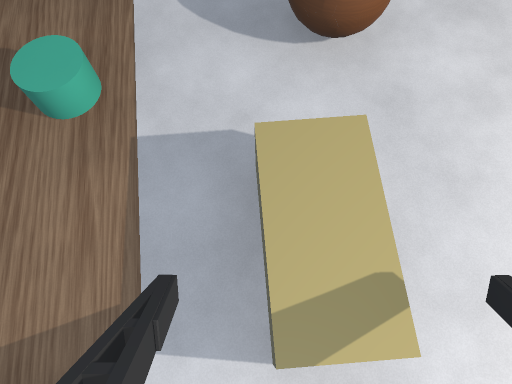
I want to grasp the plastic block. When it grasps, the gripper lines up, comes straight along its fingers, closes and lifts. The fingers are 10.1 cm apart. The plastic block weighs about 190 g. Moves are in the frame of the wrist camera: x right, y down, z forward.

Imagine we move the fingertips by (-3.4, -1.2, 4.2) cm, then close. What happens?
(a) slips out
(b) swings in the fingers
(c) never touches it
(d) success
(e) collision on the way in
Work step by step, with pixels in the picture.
Open fingertips: (121, 237) and (351, 237)
Their height above the table: 2.4 cm
Way in: a finger hits the plastic block at (378, 276).
Answer: e

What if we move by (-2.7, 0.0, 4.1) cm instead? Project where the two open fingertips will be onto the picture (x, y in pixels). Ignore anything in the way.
(135, 263) and (365, 263)

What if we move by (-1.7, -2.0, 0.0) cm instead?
(126, 225) and (435, 225)
